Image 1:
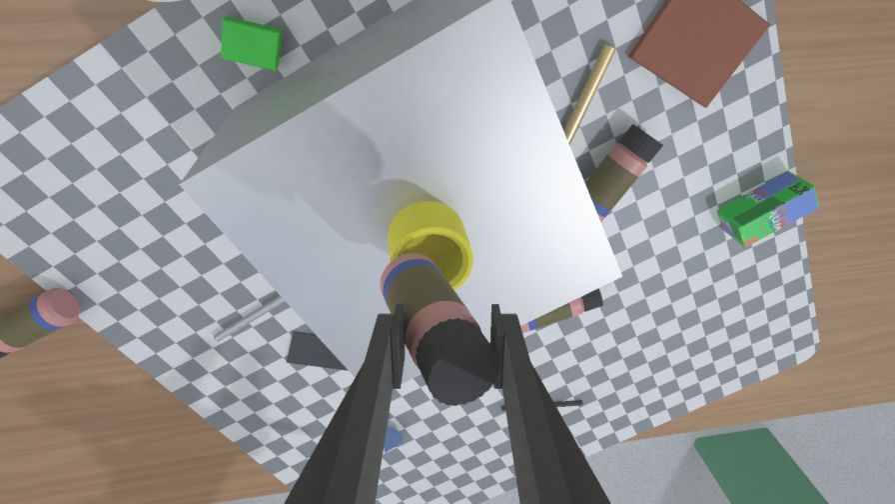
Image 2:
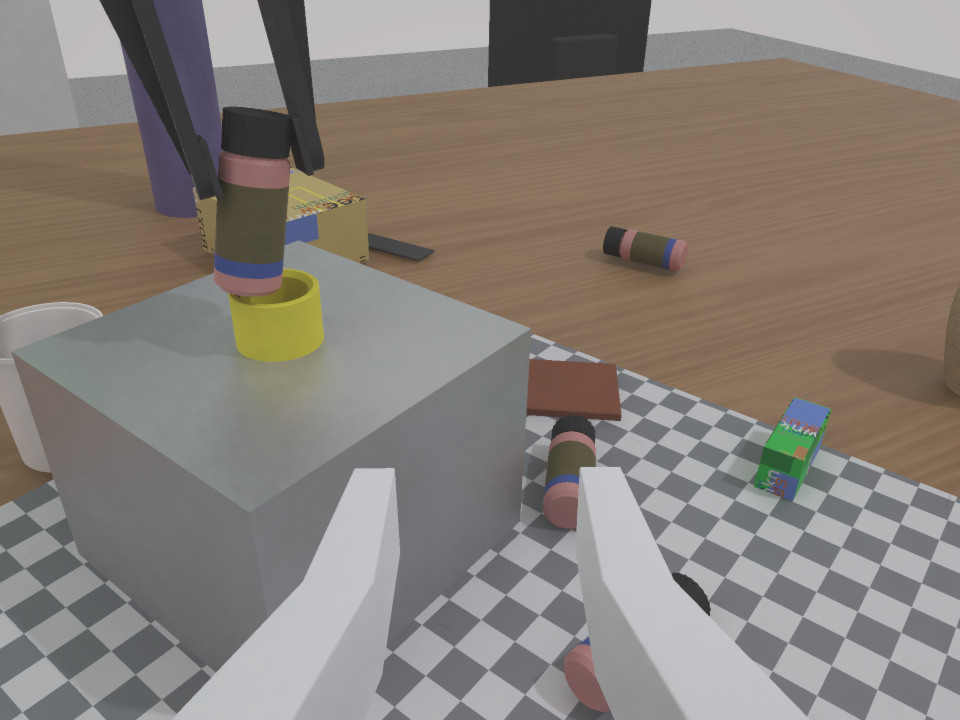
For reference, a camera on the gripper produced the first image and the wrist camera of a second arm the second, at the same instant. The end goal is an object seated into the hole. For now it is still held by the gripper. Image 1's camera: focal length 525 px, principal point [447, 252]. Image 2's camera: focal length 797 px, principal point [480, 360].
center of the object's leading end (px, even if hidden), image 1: [408, 278]
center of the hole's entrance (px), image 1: [432, 264]
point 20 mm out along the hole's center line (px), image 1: [439, 296]
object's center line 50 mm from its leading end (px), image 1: [456, 360]
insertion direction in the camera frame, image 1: [-0.14, -0.52, 0.84]
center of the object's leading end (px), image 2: [247, 287]
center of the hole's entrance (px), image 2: [273, 286]
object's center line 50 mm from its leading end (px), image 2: [256, 134]
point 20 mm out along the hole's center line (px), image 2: [266, 231]
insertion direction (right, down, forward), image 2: [-0.02, 0.85, 0.52]
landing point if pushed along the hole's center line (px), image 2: [248, 295]
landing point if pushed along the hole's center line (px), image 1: [407, 274]
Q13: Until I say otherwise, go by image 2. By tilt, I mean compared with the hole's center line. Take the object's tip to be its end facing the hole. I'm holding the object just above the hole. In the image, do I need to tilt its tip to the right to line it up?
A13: Yes
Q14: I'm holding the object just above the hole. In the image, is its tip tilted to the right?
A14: No
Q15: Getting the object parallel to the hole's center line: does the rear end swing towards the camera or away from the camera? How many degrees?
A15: towards, 7 degrees
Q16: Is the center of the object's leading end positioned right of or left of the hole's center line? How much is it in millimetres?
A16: left, 8.5 mm
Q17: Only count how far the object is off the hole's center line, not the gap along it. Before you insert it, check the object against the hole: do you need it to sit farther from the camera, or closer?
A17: Farther
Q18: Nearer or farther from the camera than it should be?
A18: nearer
